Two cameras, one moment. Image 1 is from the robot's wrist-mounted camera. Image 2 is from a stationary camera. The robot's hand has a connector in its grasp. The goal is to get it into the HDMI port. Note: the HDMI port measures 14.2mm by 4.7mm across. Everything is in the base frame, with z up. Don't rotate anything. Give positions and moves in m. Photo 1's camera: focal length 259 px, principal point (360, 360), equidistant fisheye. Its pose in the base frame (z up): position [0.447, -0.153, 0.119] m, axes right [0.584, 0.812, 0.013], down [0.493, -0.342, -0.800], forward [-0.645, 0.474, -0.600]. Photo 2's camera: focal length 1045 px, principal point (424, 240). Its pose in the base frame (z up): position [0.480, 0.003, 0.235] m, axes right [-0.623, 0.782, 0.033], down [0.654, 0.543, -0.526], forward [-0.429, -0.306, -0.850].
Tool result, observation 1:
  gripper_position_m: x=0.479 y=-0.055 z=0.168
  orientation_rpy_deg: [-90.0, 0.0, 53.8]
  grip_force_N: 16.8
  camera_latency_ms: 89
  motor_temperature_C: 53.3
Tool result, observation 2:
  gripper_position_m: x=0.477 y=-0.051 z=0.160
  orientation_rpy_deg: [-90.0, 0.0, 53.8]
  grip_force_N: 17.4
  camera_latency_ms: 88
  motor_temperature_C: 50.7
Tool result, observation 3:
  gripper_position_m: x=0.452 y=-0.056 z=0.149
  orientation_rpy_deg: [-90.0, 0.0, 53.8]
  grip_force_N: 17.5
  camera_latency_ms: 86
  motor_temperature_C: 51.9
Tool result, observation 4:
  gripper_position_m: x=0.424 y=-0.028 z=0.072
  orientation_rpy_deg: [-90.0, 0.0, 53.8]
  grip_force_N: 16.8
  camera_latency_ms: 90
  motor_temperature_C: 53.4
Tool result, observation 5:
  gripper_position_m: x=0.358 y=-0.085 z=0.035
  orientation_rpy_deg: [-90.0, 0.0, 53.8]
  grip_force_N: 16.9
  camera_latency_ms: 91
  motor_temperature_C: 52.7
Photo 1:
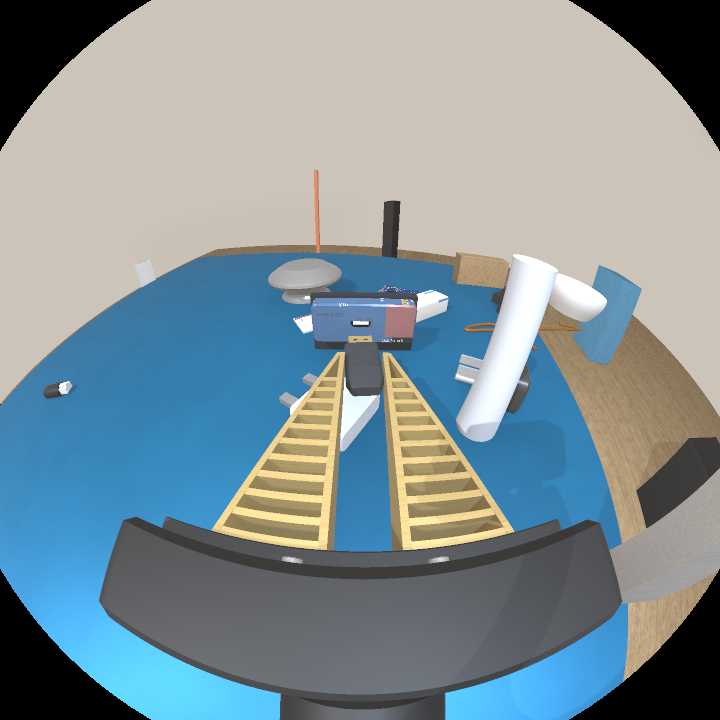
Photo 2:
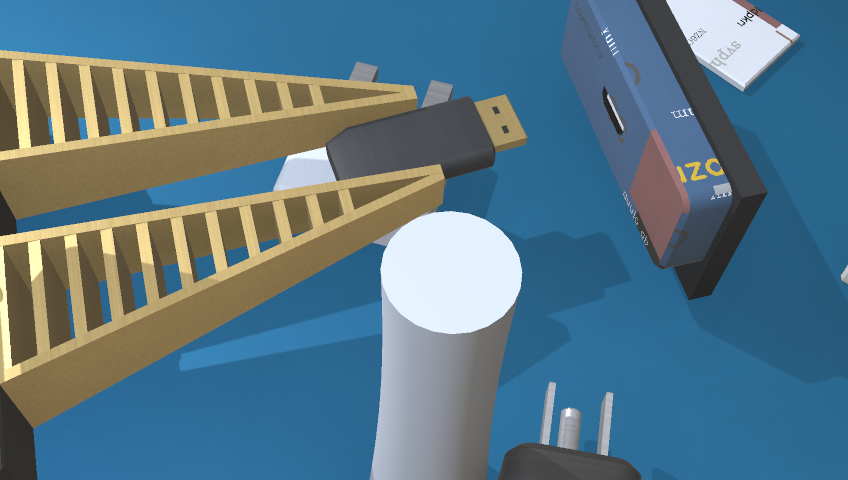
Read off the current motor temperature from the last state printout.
52.7 C

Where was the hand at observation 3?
x=0.452 y=-0.056 z=0.149

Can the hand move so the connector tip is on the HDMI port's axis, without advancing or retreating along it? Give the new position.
x=0.358 y=-0.085 z=0.031

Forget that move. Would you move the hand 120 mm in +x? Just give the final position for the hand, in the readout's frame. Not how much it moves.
x=0.478 y=-0.085 z=0.035
